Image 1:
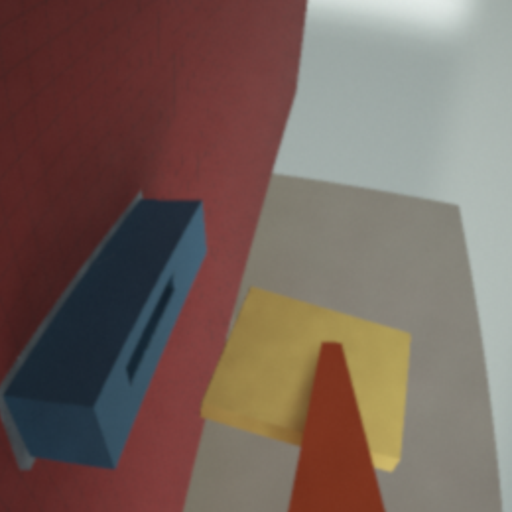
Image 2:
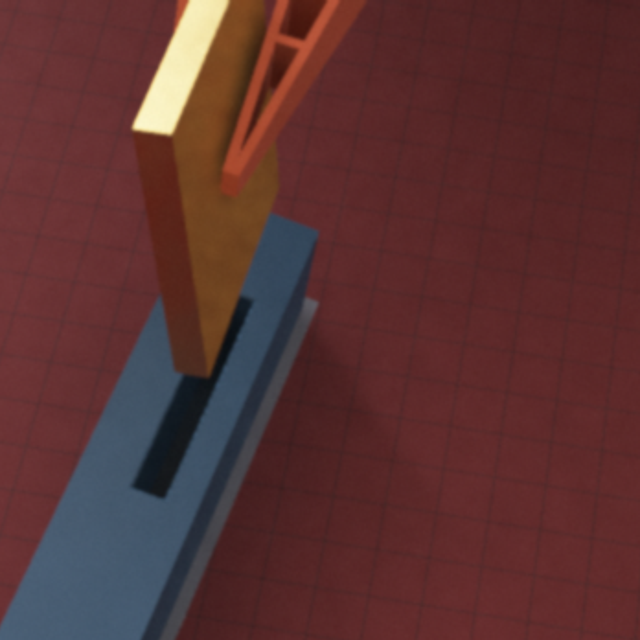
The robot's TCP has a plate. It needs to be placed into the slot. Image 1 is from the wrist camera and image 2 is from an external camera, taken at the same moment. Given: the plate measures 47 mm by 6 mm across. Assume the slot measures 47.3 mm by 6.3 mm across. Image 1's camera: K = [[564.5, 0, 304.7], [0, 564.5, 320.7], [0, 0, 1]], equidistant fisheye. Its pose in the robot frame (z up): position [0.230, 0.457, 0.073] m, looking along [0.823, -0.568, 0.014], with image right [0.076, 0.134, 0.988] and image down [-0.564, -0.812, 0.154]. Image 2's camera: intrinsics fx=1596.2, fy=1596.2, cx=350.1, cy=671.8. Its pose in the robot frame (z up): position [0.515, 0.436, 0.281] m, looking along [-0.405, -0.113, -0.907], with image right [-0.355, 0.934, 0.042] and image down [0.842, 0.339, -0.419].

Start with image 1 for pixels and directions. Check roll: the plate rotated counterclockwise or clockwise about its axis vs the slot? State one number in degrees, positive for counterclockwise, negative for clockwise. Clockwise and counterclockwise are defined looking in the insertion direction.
5

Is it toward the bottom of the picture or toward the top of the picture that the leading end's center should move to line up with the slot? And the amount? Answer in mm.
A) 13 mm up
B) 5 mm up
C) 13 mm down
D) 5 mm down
B

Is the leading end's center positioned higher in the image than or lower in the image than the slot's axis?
lower

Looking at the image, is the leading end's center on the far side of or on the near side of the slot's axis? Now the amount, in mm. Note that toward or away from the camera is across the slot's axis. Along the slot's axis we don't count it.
near side, 8 mm

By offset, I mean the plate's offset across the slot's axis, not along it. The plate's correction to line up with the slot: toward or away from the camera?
Away

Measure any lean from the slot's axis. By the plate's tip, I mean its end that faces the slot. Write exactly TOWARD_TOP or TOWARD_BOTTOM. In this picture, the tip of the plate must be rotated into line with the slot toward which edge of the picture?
TOWARD_BOTTOM

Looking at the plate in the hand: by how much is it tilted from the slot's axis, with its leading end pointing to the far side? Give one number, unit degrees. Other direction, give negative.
-4

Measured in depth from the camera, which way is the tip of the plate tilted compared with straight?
Toward the camera
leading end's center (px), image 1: [226, 345]
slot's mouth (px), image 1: [153, 323]
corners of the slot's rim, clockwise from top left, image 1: [173, 272], [175, 288], [130, 385], [126, 367]
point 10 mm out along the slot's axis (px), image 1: [185, 325]
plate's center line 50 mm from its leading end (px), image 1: [400, 396]
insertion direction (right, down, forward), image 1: [-1.00, -0.06, 0.06]
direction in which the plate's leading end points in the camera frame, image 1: [-0.96, -0.28, 0.00]
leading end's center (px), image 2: [229, 276]
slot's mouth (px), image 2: [195, 390]
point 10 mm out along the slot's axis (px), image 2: [198, 360]
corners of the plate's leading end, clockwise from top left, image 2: [247, 183], [279, 187], [208, 378], [174, 373]
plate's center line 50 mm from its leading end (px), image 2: [198, 30]
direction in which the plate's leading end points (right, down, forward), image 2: [0.03, 0.52, 0.85]
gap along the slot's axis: 24 mm
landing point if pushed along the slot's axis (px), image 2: [218, 354]
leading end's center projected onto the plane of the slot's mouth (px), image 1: [143, 339]
